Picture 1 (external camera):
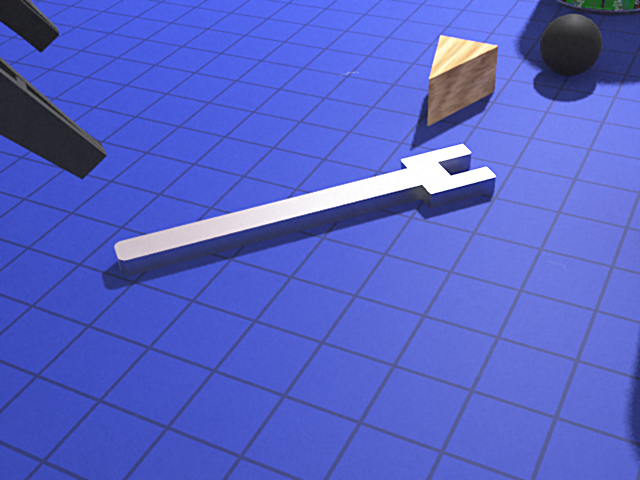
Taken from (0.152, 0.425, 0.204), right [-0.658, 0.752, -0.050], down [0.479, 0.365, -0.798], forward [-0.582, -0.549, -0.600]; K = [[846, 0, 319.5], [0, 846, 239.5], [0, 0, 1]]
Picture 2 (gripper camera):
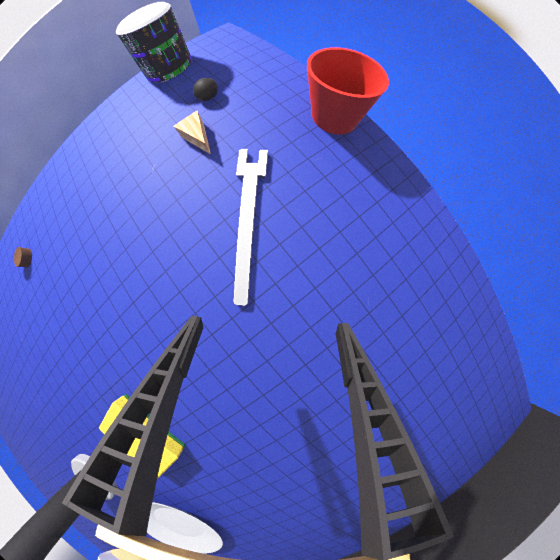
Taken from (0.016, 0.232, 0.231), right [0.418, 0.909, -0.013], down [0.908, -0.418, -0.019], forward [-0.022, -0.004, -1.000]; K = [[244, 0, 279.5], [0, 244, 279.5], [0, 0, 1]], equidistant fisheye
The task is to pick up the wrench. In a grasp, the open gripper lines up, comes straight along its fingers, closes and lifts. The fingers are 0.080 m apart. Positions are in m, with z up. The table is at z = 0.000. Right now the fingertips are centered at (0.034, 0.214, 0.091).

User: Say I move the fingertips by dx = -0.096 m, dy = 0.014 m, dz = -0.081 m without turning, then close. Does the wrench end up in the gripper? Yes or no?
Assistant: No

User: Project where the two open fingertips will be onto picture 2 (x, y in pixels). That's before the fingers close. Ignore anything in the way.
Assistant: (205, 212) and (287, 213)

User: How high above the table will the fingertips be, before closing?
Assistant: 0.010 m

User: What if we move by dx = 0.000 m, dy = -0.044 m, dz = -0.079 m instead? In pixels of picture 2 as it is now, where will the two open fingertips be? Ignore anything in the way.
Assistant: (190, 327) and (274, 333)

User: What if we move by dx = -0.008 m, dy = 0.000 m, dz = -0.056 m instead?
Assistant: (220, 303) and (318, 307)

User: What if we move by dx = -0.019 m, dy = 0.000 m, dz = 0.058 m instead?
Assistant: (137, 297) and (350, 308)

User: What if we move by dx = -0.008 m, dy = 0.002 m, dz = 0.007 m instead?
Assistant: (195, 309) and (336, 316)

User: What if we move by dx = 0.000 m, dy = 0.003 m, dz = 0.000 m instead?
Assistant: (206, 320) and (340, 326)

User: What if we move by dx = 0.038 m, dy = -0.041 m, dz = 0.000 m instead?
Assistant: (176, 395) and (298, 407)

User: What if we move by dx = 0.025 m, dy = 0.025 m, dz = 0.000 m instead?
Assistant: (256, 344) and (386, 345)

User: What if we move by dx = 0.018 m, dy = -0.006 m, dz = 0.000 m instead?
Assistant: (206, 352) and (338, 358)
